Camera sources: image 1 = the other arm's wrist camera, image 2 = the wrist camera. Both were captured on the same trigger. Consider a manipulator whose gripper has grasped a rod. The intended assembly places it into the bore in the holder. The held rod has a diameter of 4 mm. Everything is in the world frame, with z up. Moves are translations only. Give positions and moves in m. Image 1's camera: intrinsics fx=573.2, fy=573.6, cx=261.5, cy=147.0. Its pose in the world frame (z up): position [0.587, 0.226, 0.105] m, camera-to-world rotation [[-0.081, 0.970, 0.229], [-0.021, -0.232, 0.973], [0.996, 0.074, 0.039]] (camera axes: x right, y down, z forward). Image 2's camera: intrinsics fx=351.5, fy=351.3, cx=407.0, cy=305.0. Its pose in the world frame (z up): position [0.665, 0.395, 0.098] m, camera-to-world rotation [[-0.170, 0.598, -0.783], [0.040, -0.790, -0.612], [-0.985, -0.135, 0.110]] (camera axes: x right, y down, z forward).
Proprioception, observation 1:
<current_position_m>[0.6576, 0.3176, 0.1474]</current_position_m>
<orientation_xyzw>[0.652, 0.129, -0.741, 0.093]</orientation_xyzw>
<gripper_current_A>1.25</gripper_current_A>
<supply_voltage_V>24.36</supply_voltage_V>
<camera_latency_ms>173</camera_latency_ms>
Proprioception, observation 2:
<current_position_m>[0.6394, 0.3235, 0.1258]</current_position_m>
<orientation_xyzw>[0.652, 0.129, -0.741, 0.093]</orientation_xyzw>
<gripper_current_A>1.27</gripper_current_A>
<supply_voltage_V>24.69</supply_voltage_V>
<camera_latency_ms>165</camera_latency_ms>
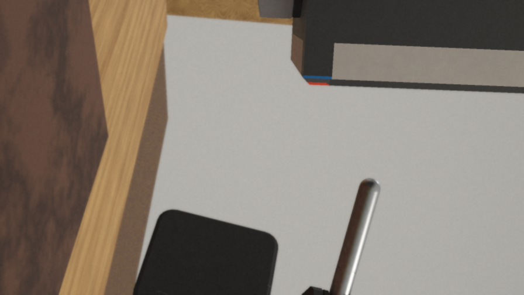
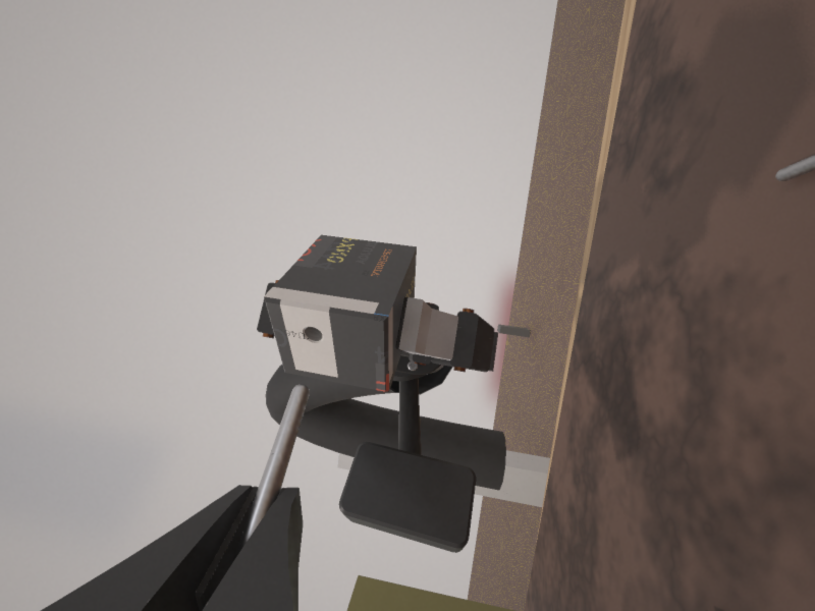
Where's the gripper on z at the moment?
0.1258
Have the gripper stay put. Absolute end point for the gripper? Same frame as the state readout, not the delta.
[0.6394, 0.3235, 0.1258]
